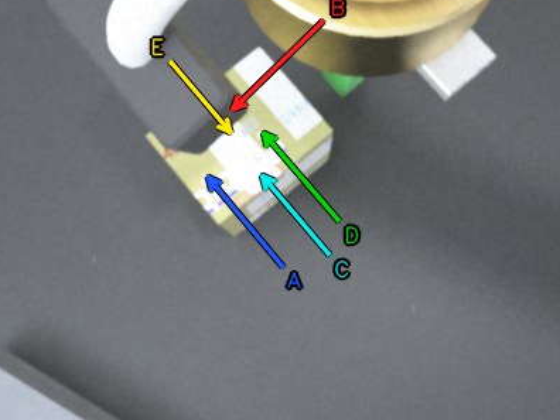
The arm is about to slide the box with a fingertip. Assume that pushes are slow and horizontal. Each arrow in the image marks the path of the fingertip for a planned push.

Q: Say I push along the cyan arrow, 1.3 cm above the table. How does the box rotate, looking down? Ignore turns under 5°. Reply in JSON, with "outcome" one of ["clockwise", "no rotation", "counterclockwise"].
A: {"outcome": "no rotation"}
